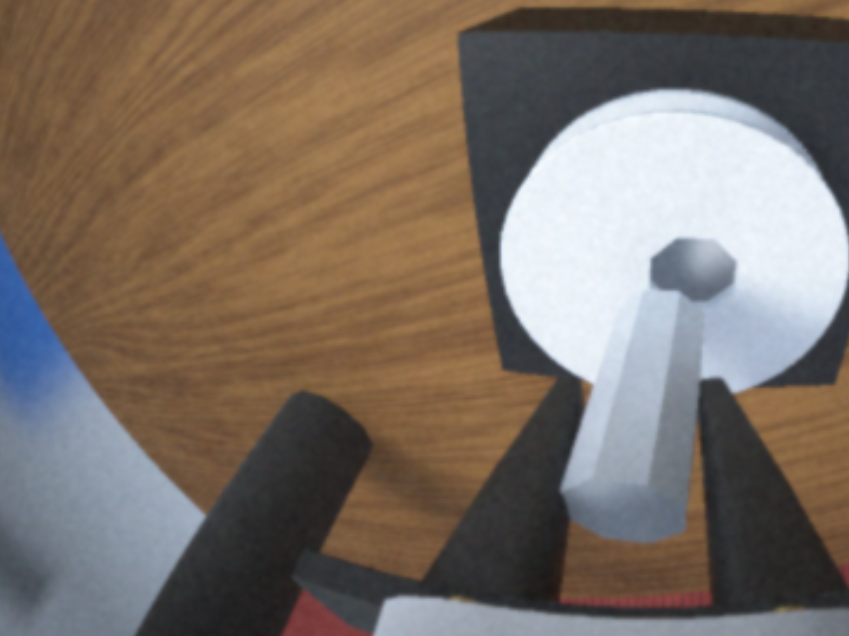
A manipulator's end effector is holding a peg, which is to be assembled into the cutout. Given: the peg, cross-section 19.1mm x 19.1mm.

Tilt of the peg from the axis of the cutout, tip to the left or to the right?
right
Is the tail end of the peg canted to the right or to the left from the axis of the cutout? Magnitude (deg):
left, 4°
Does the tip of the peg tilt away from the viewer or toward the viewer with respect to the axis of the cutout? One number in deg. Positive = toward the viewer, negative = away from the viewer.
-1
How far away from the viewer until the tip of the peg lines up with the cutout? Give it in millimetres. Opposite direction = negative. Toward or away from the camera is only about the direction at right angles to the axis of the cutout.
-5.1
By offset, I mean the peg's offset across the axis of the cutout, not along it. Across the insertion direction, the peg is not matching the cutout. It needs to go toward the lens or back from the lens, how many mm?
Toward the lens, 5.1 mm.
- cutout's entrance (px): (693, 275)
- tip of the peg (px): (661, 324)
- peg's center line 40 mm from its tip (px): (632, 471)
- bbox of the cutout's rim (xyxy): [649, 237, 737, 309]
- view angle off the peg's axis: 40°
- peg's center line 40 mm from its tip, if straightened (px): (651, 474)
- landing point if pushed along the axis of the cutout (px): (663, 291)
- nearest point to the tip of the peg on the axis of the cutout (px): (693, 307)
